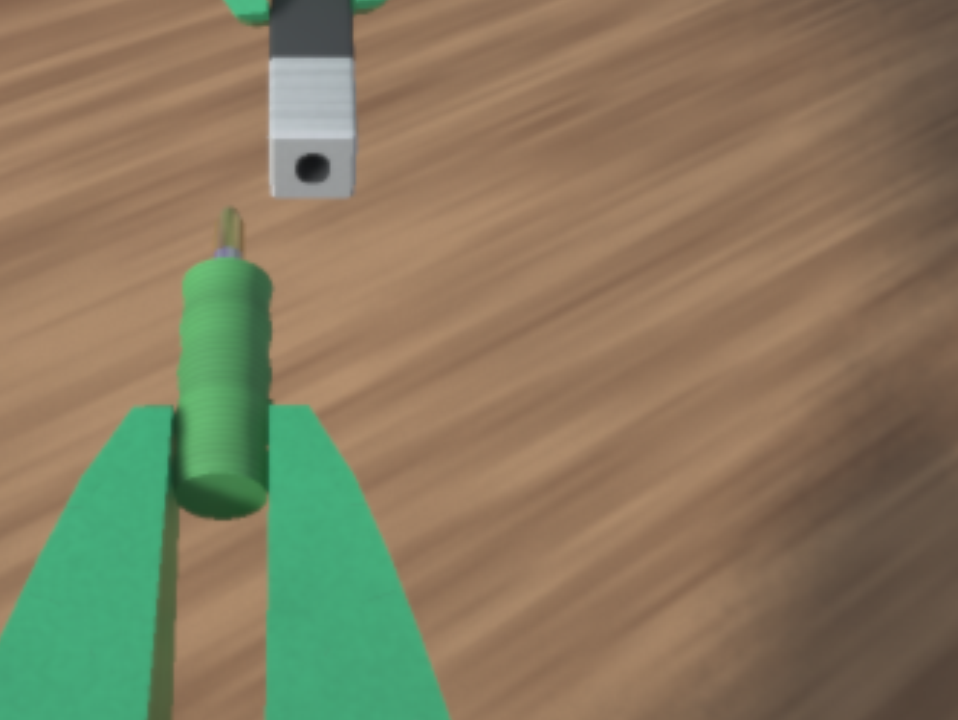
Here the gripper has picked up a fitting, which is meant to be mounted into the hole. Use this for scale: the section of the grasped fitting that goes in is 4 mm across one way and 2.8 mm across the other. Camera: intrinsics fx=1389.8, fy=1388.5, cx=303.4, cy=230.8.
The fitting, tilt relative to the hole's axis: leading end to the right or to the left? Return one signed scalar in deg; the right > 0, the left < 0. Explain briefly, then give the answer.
Leading end at (230, 213)
20 mm back along its center line: (223, 403)
If it were straight, that would be at (223, 403)
The difference has a component of 0.0 px to the left
At about 12.12 px/mm, that's 0.0 / 12.12 = 0.0 mm
Its rear end leans asin(0.0 / 20) = 0° that way
So: 0

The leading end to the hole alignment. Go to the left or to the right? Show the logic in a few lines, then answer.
Leading end at (230, 213), hole at (312, 168)
Gap along the axis ≈ 0.3 mm
Pushed straight in, it lands at (230, 210)
Its miss has a component of 82.2 px to the left
Scale that way ≈ 11.14 px/mm
Offset = 82.2 / 11.14 = 7.4 mm
So: Right

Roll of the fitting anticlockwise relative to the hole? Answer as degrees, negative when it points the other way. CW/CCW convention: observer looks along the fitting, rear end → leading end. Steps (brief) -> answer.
Across its leading end, its midline runs from (221, 213) to (238, 213)
Matched to the hole, that would run from (221, 213) to (238, 213)
So it's rolled about 0°
So: 0

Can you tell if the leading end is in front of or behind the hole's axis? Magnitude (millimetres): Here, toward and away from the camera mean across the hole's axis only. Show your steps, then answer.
Leading end at (230, 213), hole at (312, 168)
Gap along the axis ≈ 0.3 mm
Pushed straight in, it lands at (230, 210)
Its miss has a component of 43.0 px away from the viewer
Scale that way ≈ 7.03 px/mm
Offset = 43.0 / 7.03 = 6.1 mm
So: Behind, 6.1 mm

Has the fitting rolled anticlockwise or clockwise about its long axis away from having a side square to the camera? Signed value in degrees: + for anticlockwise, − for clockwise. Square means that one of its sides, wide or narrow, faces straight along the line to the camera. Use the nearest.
4

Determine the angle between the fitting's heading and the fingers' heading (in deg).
0°

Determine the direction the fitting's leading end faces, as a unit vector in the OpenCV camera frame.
[-0.01, -0.79, 0.61]

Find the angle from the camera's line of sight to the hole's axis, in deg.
50°

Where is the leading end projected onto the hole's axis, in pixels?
(312, 171)
